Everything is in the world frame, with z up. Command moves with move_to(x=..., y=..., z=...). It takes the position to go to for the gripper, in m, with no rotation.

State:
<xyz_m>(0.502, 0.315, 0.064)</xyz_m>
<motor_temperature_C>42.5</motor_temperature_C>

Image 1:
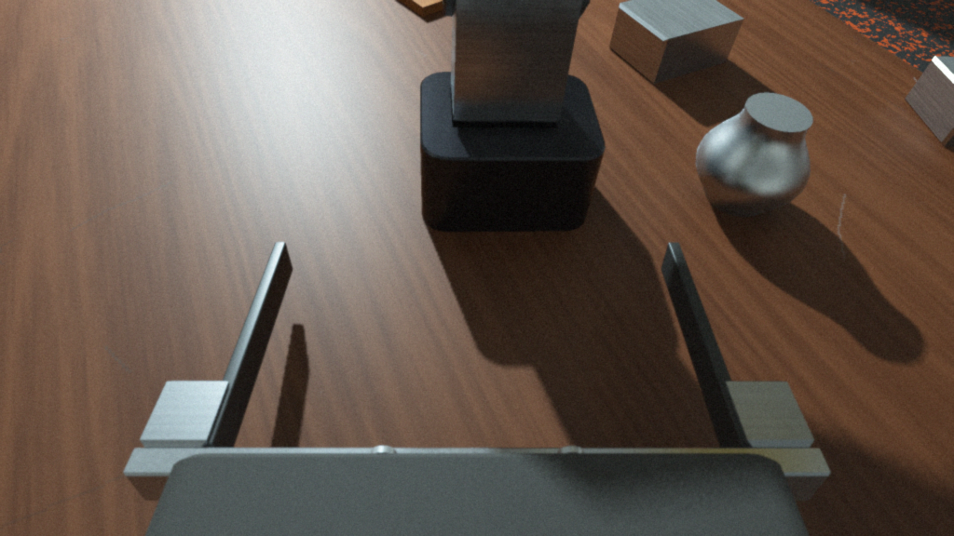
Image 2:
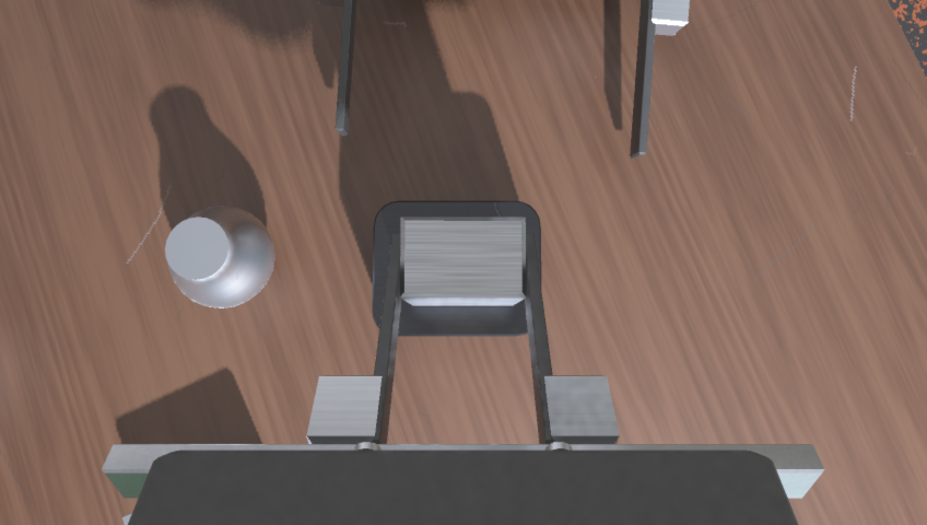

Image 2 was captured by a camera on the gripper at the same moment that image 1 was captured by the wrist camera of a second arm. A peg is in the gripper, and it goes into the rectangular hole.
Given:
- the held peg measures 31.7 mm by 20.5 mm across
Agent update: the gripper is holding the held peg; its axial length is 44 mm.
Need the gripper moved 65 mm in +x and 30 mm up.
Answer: move_to(x=0.567, y=0.315, z=0.094)
